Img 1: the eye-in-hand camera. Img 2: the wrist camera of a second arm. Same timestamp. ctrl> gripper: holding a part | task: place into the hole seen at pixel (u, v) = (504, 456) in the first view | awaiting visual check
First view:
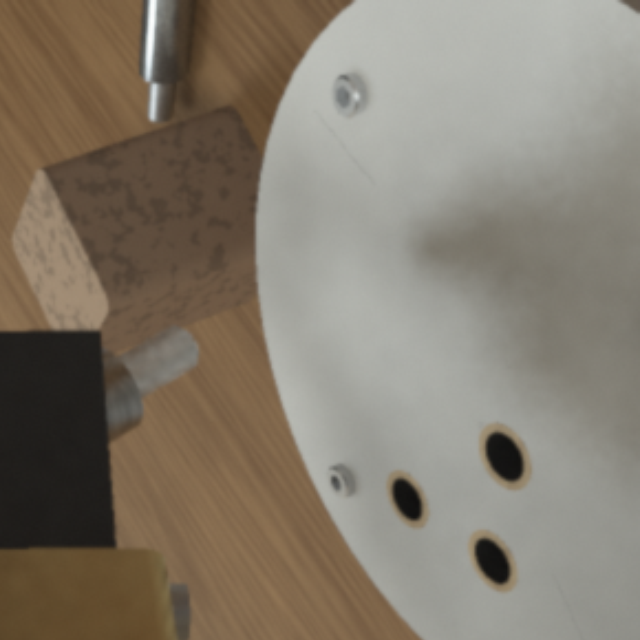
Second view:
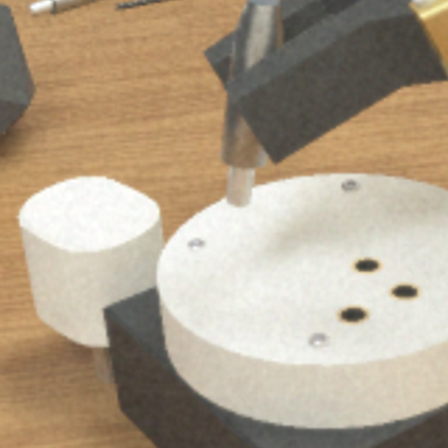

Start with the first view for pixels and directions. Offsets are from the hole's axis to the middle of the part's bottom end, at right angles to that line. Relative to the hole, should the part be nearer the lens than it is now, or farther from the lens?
Nearer
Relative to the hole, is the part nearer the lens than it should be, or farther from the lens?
Farther
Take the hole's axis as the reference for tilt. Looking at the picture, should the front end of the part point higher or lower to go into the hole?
lower
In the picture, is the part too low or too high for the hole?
It's too high in the picture.
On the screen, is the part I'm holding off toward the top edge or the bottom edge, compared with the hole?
top
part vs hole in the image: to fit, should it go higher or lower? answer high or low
low
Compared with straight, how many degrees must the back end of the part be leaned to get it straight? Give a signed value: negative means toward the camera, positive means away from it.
+6°
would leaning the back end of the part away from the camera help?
yes
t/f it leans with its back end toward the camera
true
